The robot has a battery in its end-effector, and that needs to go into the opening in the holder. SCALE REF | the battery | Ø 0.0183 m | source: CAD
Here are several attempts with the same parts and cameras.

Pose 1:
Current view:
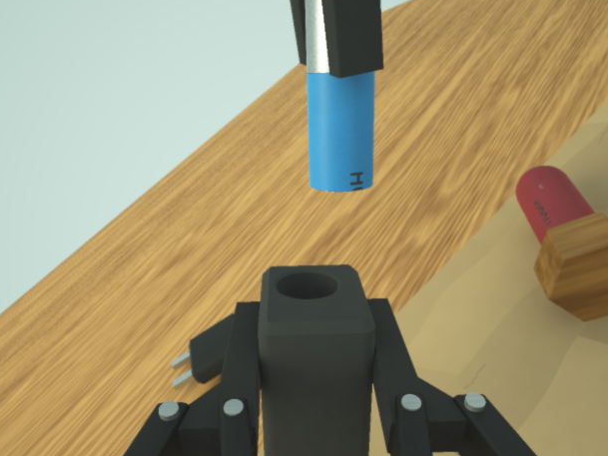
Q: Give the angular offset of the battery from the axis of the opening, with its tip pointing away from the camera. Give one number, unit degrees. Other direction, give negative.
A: -3
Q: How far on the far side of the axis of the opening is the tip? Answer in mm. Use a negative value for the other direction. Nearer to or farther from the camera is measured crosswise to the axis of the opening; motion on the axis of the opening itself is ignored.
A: 4

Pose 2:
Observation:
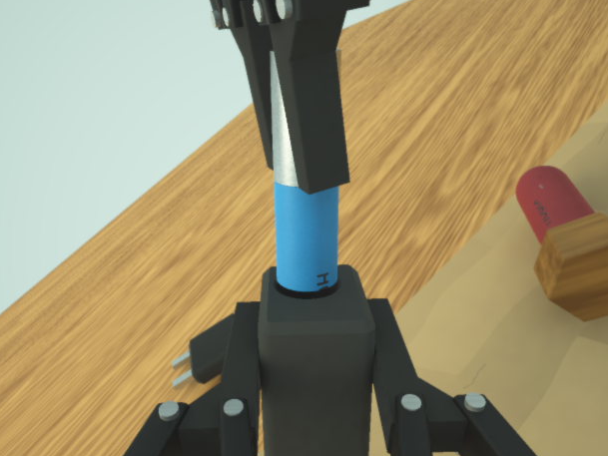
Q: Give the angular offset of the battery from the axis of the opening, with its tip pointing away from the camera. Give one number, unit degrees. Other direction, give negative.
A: 0
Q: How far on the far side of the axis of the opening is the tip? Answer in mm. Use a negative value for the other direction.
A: 0

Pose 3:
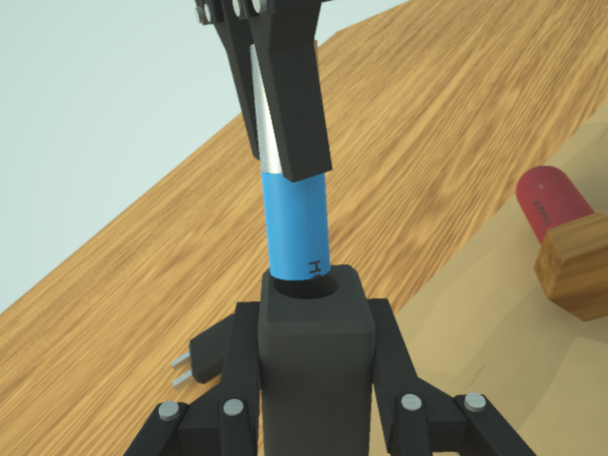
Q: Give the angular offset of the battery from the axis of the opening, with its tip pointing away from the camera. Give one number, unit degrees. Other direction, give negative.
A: -6
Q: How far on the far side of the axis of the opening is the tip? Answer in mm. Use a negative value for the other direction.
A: 1

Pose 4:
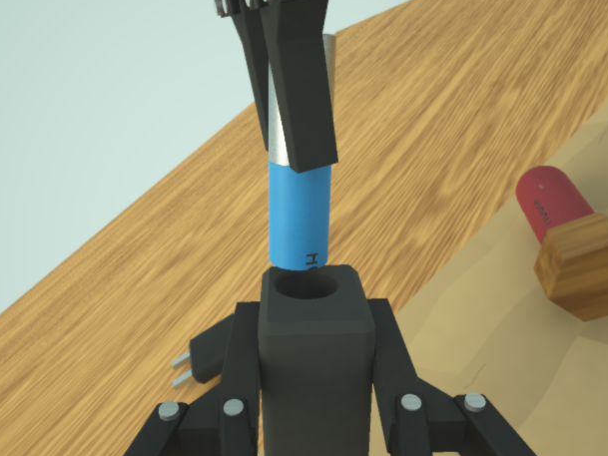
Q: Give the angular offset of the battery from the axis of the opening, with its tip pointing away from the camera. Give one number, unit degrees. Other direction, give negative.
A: -2
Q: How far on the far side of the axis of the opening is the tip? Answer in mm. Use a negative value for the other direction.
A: 6

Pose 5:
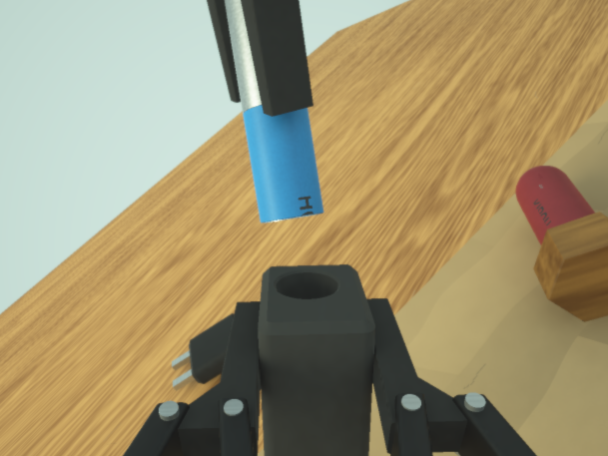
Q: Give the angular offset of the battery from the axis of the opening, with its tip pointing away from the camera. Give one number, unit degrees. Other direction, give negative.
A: -19
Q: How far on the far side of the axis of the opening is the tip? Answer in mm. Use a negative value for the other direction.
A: -2

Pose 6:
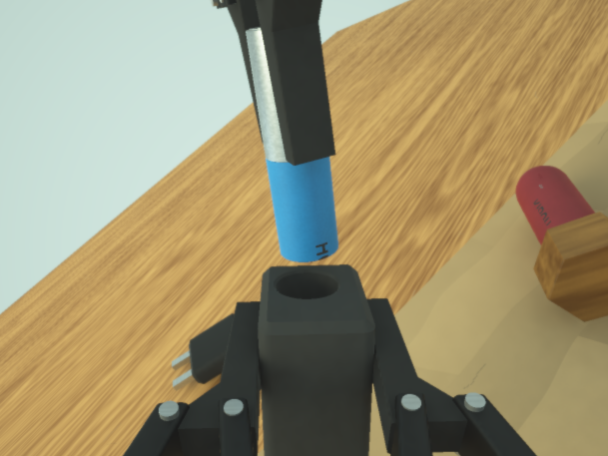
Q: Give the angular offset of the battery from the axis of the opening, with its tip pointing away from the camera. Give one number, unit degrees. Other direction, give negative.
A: 4
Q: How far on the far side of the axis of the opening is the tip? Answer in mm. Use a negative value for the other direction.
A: 8

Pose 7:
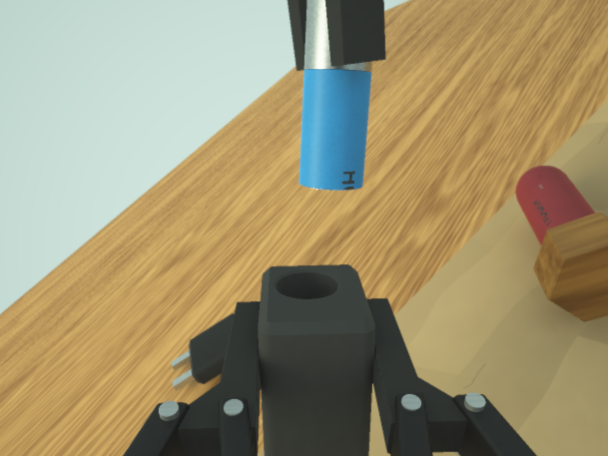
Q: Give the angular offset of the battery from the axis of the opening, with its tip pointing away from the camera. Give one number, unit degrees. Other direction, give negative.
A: -6
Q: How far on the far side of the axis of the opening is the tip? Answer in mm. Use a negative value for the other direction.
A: 3

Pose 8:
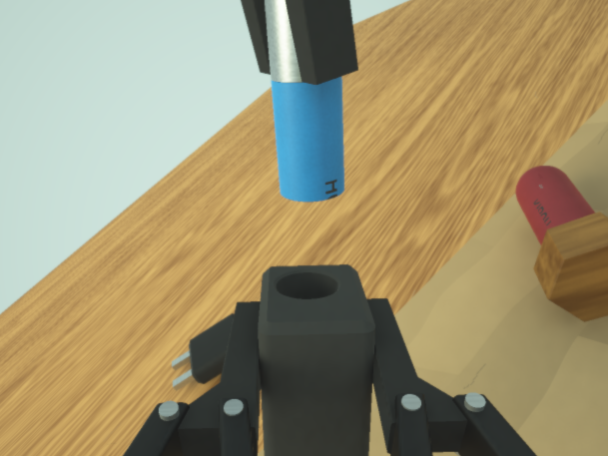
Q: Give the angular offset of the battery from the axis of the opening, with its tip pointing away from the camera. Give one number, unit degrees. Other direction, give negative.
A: 4
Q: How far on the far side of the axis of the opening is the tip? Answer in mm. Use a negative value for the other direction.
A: 1
